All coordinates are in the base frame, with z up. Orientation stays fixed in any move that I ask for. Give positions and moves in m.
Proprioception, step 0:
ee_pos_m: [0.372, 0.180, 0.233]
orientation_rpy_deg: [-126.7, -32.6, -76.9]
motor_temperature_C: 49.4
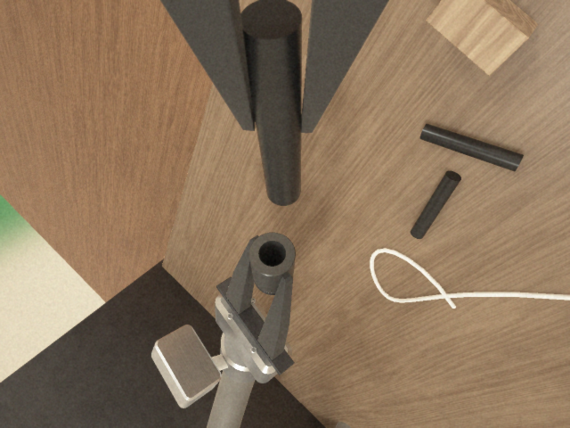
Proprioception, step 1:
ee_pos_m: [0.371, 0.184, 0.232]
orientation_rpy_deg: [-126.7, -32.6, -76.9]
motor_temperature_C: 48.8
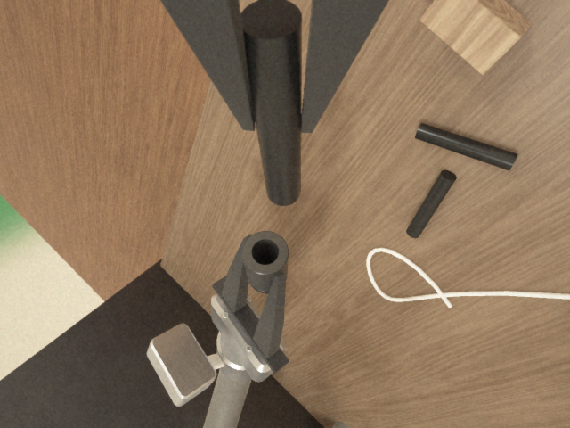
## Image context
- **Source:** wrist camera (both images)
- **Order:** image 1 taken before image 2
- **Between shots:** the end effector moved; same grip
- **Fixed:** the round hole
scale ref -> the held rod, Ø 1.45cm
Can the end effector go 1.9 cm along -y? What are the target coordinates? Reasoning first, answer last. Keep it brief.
Now at [0.371, 0.184, 0.232]
Move by [0.000, -0.019, 0.000]
x: 0.371 + 0.000 = 0.371
y: 0.184 - 0.019 = 0.165
z: 0.232 + 0.000 = 0.232
Answer: [0.371, 0.165, 0.232]
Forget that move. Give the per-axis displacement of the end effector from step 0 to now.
[-0.001, 0.004, -0.001]
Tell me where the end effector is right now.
[0.371, 0.184, 0.232]
